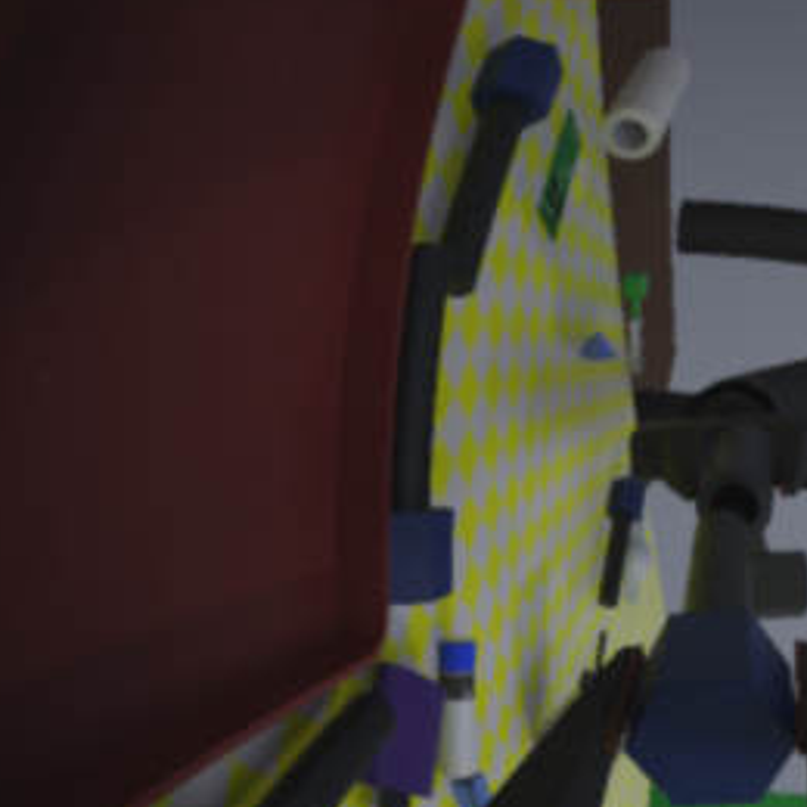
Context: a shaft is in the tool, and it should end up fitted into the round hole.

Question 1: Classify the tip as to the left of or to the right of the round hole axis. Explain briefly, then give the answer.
Tip at [721, 535], round hole at [734, 507]
Gap along the axis ≈ 24.0 mm
Pushed straight in, it lands at [728, 509]
Its miss has a component of 5.5 px to the left
Scale that way ≈ 3.18 px/mm
Offset = 5.5 / 3.18 = 1.7 mm
Final answer: left

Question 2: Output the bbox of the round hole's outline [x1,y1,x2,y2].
[708, 482, 759, 531]

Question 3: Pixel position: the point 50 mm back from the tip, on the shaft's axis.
[717, 613]

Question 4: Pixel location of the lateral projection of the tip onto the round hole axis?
[728, 533]

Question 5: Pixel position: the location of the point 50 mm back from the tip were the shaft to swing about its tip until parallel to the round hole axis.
[703, 613]
